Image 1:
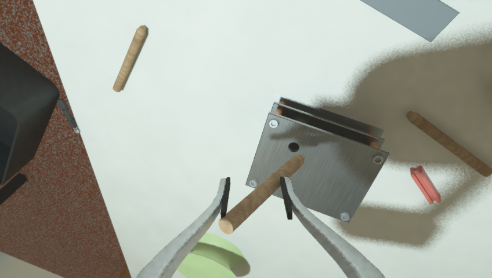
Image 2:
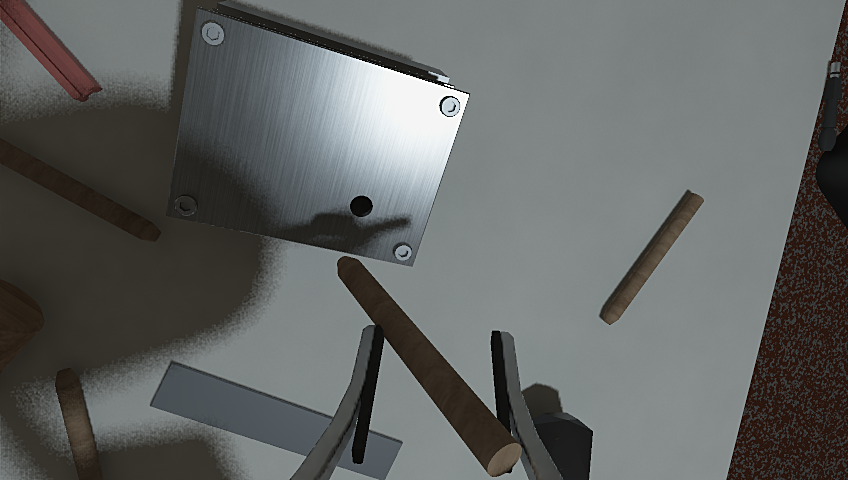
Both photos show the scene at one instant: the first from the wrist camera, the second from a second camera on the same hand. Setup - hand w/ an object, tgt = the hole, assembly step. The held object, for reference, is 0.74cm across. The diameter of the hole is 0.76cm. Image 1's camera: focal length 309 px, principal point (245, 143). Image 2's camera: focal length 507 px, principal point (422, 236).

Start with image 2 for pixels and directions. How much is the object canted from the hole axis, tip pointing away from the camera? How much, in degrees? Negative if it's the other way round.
-6
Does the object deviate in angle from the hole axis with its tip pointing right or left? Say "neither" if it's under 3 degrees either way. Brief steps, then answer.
Tip at (344, 262)
50 mm back along its center line: (429, 368)
If it were straight, that would be at (354, 371)
The difference has a component of 76.1 px right
At about 4.87 px/mm, that's 76.1 / 4.87 = 15.6 mm
Its rear end leans asin(15.6 / 50) = 18° that way, so its tip points left
So: left
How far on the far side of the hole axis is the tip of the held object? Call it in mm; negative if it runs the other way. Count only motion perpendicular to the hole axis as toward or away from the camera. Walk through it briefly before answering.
Image 2: tip at (344, 262), hole at (361, 206)
Image 1: tip at (301, 157), hole at (293, 147)
Let g be the gap along the axis, d the offset away from image 2's camera, and s the offset to the right in image 2
s ≈ -7.8 mm
In image 2 it looks 14.9 mm out along the axis: 0.34 g + 0.94 d + 0.06 s = 14.9
In image 1 it looks 4.9 mm out along the axis: 0.46 g - 0.85 d + 0.23 s = 4.9
Solving: g = 26.8 mm, d = 6.6 mm
So: 6.6
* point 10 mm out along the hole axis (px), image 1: (292, 154)
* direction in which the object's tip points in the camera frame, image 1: [0.54, -0.33, 0.77]
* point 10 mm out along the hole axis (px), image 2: (363, 216)
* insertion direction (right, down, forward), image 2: [-0.18, -0.39, 0.90]
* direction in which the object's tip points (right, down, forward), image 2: [-0.48, -0.41, 0.77]
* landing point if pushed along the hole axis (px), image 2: (340, 228)
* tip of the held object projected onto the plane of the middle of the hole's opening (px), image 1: (304, 138)
